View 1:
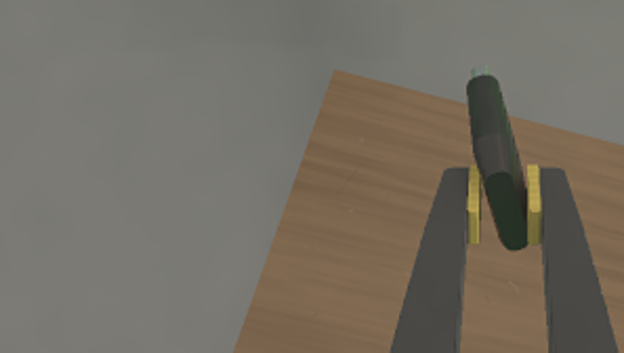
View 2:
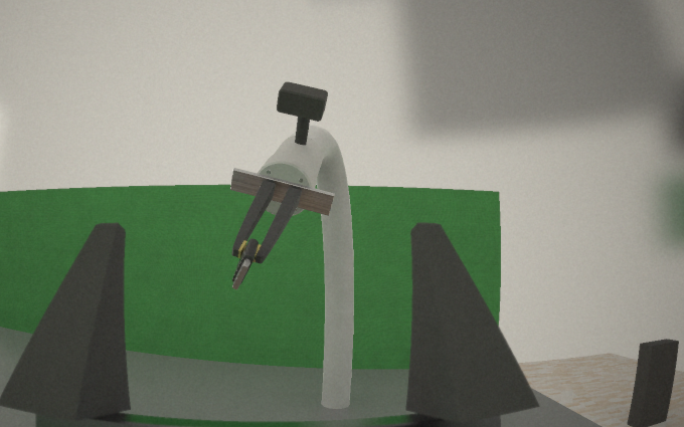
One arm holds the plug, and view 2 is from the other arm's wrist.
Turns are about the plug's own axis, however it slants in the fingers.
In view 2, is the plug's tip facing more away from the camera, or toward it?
Toward

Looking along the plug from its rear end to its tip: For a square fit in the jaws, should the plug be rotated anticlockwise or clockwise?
Clockwise
